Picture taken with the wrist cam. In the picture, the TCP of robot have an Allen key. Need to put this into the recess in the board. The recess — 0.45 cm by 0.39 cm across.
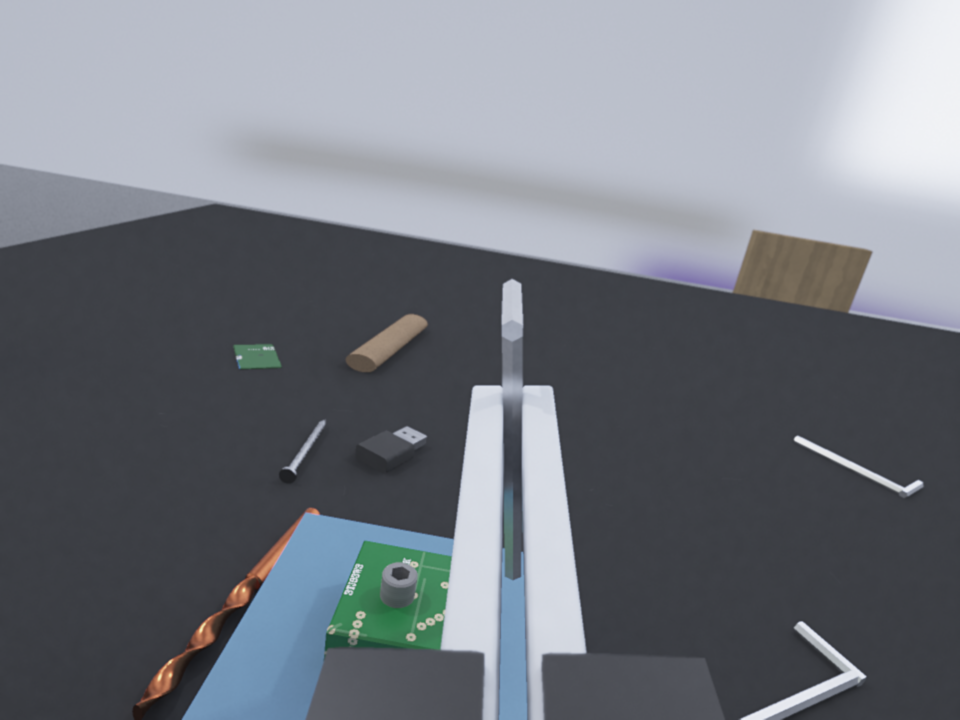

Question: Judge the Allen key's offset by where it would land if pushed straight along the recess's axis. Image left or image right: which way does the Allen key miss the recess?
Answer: Image right

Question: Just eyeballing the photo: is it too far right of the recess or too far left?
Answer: It's too far right.

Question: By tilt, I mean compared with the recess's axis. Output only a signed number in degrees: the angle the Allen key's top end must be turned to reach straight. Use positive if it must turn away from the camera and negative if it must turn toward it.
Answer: 5

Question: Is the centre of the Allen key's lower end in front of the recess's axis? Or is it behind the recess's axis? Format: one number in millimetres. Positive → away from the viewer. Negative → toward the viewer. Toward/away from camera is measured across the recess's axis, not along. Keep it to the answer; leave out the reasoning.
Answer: 3.0

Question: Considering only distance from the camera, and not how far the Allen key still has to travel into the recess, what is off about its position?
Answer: It is too far from the camera

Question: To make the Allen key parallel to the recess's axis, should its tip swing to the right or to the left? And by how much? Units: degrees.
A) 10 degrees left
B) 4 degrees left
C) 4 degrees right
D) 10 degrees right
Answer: A

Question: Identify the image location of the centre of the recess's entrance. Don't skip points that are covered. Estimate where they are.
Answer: (400, 573)

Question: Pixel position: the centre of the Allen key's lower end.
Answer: (513, 574)

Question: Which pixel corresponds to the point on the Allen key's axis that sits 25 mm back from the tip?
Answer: (512, 480)

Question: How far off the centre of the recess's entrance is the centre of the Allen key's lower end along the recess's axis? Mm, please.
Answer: 2.8 mm

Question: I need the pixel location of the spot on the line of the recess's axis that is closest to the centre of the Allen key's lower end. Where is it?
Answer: (401, 562)

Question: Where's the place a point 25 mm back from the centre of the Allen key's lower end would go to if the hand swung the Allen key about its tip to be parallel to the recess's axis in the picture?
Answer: (534, 476)

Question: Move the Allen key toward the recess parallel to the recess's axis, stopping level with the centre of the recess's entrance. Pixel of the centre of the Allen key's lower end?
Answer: (510, 584)

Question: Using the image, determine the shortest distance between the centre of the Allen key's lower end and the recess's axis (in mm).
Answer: 24.3 mm

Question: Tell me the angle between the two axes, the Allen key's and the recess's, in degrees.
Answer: 11 degrees
